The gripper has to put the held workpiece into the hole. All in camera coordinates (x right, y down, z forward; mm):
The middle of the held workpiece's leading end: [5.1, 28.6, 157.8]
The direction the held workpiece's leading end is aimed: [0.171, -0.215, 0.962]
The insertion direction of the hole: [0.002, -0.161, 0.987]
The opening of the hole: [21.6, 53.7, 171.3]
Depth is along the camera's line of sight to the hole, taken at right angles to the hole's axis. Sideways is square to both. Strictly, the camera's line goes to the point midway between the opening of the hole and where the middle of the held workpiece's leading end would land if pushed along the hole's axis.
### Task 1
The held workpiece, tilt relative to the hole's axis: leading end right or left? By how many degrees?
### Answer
10 degrees right

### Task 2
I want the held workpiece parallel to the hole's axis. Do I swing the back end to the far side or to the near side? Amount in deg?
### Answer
1 degree to the near side

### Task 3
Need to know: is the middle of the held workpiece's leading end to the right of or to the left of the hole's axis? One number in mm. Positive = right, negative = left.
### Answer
-11.0

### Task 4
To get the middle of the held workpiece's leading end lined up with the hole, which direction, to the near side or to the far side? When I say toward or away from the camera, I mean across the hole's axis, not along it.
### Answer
Far side
